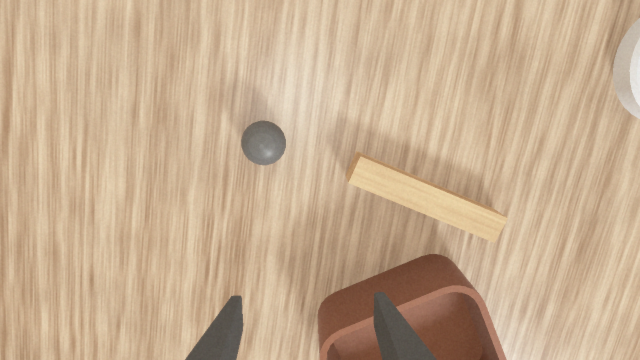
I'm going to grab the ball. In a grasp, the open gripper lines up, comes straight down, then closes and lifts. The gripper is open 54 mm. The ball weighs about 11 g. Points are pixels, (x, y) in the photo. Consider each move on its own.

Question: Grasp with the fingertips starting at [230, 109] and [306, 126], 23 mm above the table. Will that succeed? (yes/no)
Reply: no

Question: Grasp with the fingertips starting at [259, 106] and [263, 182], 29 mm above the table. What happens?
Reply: It slips out of the fingers as they lift.

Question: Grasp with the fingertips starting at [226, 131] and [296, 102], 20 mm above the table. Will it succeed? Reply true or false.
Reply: false

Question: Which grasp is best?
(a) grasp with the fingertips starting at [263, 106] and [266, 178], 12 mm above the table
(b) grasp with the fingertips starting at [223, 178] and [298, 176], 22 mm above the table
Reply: (a)

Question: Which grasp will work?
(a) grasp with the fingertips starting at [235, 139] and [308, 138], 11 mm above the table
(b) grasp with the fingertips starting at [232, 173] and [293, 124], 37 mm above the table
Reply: (a)

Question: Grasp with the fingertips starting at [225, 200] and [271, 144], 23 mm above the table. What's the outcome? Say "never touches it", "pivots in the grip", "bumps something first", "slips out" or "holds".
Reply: bumps something first

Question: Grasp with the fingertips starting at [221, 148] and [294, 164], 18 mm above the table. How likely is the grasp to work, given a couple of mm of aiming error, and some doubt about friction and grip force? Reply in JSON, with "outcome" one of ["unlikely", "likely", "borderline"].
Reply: {"outcome": "likely"}
